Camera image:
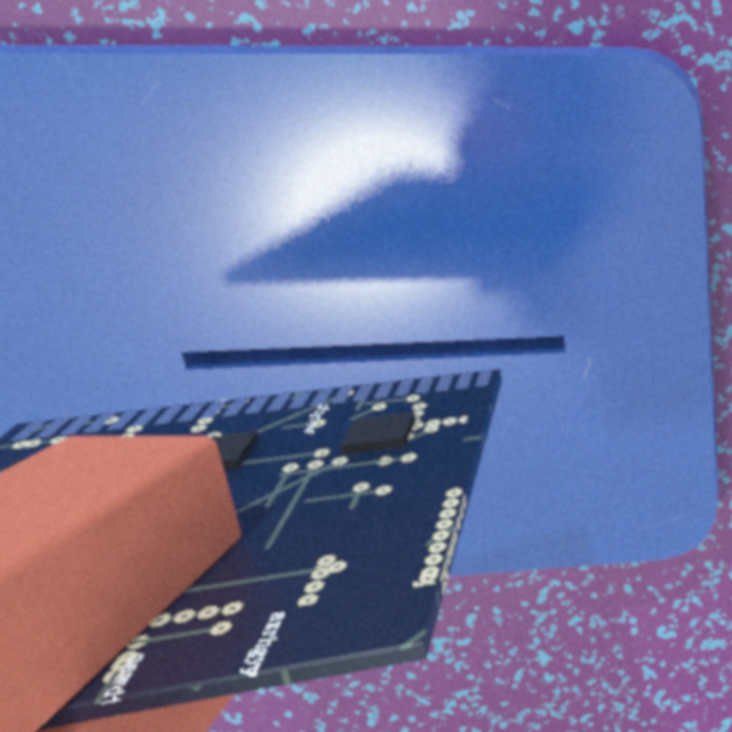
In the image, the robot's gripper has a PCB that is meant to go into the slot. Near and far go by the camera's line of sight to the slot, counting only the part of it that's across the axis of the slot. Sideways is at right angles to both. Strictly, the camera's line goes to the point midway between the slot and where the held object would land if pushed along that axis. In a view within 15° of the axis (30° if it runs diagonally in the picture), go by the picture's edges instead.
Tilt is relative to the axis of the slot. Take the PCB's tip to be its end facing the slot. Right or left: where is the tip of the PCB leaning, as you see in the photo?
left
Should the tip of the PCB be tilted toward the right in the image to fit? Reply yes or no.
yes
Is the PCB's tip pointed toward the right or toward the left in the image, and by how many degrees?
Toward the left, 4°
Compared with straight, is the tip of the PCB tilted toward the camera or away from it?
The tip is tilted 5° away from the camera.
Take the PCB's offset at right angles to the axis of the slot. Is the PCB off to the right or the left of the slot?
It's off to the left.
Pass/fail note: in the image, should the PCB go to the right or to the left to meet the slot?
To the right
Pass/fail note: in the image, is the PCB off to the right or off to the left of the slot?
Off to the left
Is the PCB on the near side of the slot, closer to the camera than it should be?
Yes
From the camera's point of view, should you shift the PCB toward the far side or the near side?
The far side
